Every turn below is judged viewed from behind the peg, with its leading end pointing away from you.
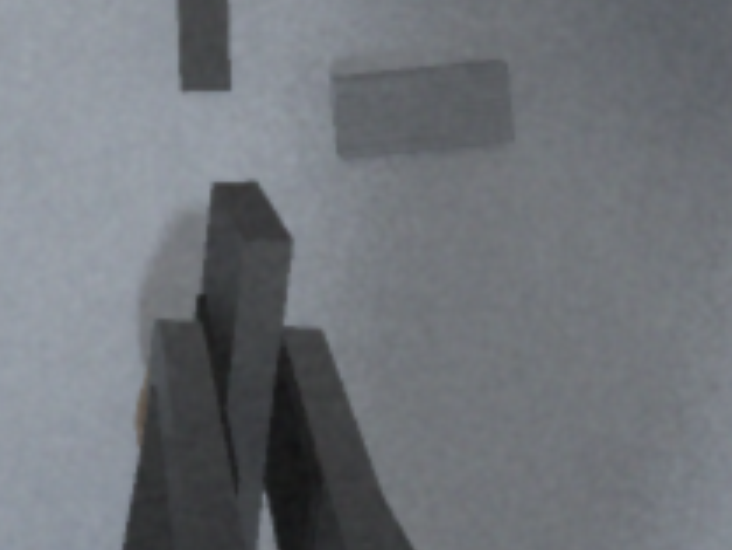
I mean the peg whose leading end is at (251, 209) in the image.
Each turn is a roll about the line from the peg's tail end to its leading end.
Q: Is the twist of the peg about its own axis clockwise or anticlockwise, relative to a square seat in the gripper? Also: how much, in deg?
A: 9° clockwise
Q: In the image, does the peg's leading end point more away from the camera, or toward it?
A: Toward
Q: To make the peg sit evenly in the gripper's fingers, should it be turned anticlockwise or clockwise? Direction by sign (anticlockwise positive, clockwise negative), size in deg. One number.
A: 9
